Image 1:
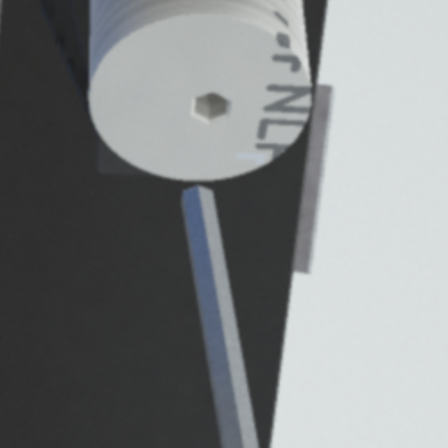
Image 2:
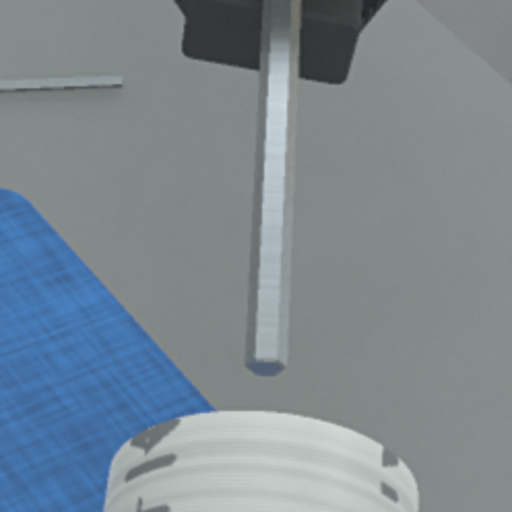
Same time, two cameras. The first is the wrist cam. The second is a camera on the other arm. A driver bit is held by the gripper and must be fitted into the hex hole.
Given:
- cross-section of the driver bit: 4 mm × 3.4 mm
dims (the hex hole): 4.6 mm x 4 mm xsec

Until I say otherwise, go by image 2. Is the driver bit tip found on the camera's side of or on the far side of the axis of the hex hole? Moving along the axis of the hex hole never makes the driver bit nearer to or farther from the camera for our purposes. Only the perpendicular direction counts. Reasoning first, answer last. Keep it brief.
Image 2: tip at (265, 368), hex hole at (257, 484)
Image 1: tip at (196, 195), hex hole at (211, 108)
Let g be the gap along the axis, d the offset away from image 2's camera, and s the offset to the right in image 2
s ≈ -0.2 mm
In image 2 it looks 10.8 mm out along the axis: 0.88 g - 0.47 d = 10.8
In image 1 it looks -2.2 mm across the axis (right is positive): -0.99 d + 0.11 s = -2.2
Solving: g = 13.4 mm, d = 2.2 mm
=> Far side

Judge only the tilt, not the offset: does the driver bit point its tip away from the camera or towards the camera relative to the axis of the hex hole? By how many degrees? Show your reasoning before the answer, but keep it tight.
Tip at (265, 368)
30 mm back along its center line: (277, 105)
If it were straight, that would be at (287, 128)
The difference has a component of 23.5 px towards the camera
At about 7.13 px/mm, that's 23.5 / 7.13 = 3.3 mm
Its tail end leans asin(3.3 / 30) = 6° that way, so its tip points away from the camera
=> Away, 6°

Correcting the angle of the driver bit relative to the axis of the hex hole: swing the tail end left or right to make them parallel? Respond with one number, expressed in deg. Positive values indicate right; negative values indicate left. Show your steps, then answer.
Tip at (265, 368)
30 mm back along its center line: (277, 105)
If it were straight, that would be at (287, 128)
The difference has a component of 11.8 px left
At about 9.75 px/mm, that's 11.8 / 9.75 = 1.2 mm
Its tail end leans asin(1.2 / 30) = 2° that way, so its tip points right
=> 2
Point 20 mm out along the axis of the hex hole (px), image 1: (217, 239)
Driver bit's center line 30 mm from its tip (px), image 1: (236, 424)
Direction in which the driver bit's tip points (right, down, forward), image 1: [-0.15, -0.90, 0.40]
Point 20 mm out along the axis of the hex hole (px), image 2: (274, 297)
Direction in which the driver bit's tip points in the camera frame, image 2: [-0.06, 0.93, -0.35]
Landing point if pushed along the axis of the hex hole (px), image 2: (254, 495)
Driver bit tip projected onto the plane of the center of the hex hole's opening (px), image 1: (192, 108)

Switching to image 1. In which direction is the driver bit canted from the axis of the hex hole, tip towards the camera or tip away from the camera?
Towards

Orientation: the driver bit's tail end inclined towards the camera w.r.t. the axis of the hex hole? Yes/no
No
